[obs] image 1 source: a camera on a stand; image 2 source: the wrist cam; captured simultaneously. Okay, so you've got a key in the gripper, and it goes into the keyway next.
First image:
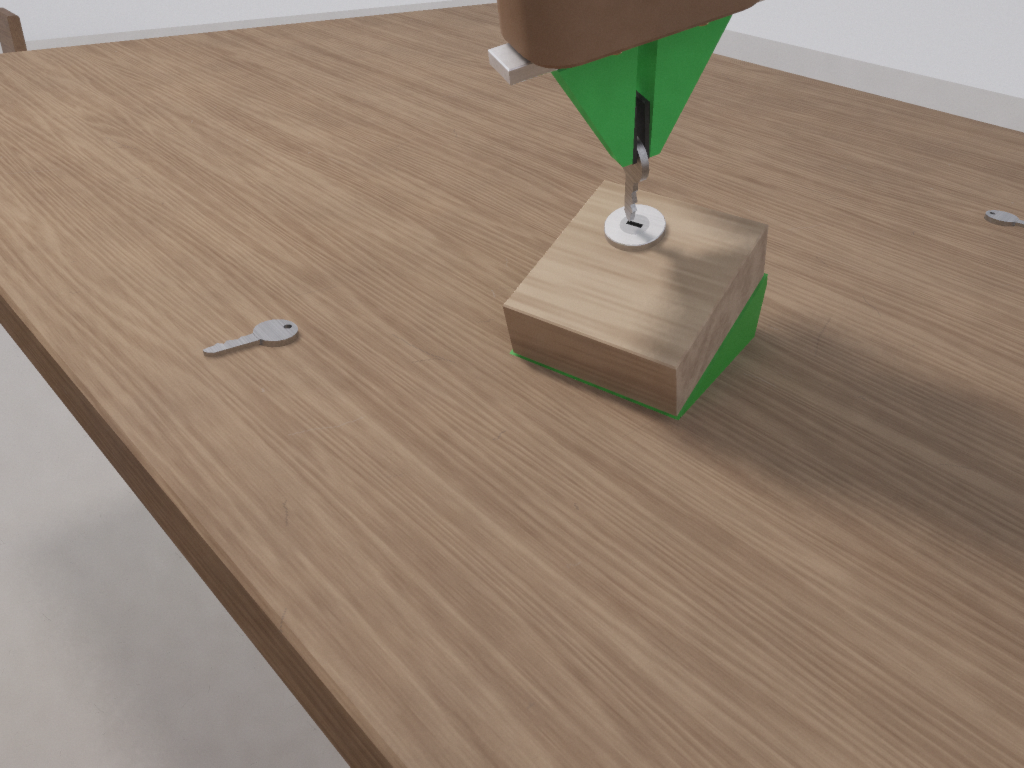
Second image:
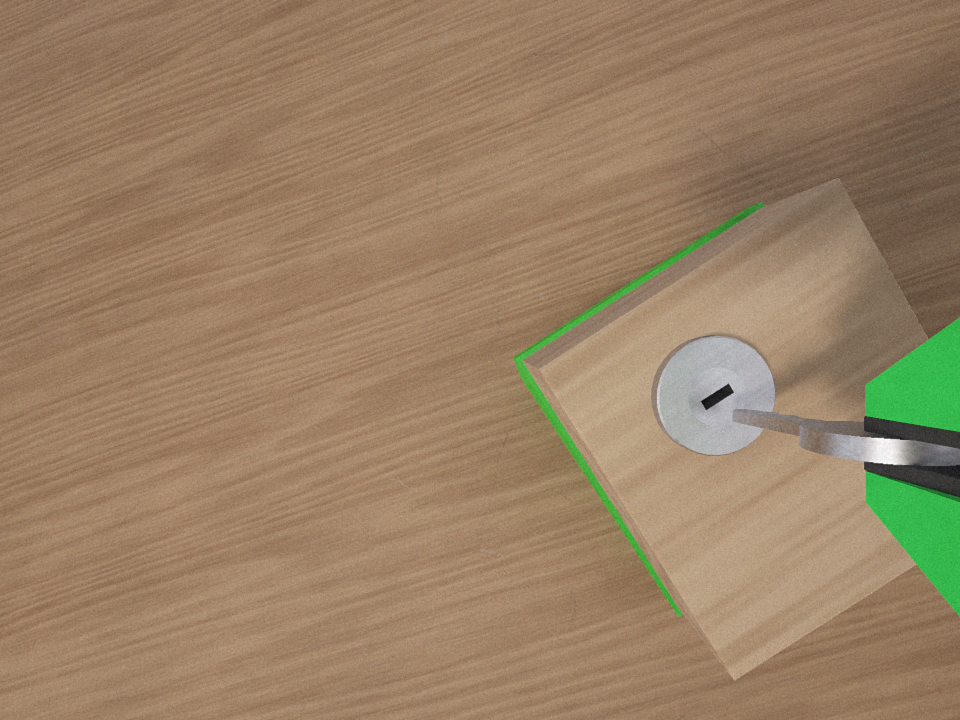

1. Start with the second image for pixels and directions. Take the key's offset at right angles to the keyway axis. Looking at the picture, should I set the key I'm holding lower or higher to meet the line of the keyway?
higher
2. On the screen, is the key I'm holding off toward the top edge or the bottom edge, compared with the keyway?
bottom
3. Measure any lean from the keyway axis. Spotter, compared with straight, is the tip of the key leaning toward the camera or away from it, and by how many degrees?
Toward the camera, 3°
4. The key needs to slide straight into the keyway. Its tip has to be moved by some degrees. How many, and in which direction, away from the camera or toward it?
3 degrees, away from the camera.
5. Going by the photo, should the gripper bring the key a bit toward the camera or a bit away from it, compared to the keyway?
A bit toward the camera, 2.8 mm.
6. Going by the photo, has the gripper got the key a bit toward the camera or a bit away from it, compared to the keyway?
A bit away from the camera, 2.8 mm.
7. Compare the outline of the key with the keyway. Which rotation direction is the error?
Clockwise
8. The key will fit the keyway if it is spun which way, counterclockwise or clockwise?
counterclockwise
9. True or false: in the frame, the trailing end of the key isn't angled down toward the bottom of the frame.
True
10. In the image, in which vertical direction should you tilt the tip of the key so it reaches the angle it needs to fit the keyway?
Up
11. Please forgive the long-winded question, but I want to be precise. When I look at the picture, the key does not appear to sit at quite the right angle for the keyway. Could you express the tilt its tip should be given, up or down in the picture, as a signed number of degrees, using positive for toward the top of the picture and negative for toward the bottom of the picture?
+4°
